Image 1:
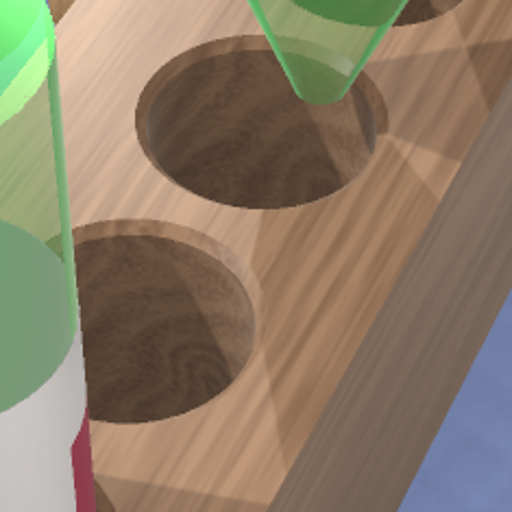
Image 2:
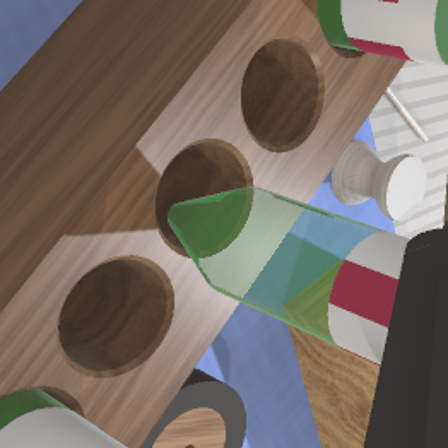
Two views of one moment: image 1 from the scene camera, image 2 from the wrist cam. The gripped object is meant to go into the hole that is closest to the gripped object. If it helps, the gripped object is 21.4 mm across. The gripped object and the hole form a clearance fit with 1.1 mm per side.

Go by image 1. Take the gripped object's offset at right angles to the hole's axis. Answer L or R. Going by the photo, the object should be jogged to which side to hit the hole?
L
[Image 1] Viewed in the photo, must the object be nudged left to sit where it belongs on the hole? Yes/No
Yes
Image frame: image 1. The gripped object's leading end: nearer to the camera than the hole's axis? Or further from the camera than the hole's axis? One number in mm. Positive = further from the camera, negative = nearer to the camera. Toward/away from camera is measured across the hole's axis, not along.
5
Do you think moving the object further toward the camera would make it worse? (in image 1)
No
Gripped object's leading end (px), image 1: [320, 87]
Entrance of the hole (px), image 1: [261, 118]
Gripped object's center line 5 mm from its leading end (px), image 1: [322, 49]
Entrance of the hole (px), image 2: [207, 199]
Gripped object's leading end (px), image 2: [178, 215]
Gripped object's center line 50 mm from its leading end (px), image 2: [369, 291]
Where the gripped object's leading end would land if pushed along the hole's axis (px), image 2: [178, 215]
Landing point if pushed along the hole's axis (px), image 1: [320, 88]
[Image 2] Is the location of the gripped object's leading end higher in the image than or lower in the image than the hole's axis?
Lower
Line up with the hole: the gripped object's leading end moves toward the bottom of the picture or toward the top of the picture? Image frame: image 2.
Up
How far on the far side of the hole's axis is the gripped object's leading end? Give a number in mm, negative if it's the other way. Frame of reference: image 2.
-6
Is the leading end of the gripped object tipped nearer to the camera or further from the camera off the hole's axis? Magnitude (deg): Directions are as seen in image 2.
0°
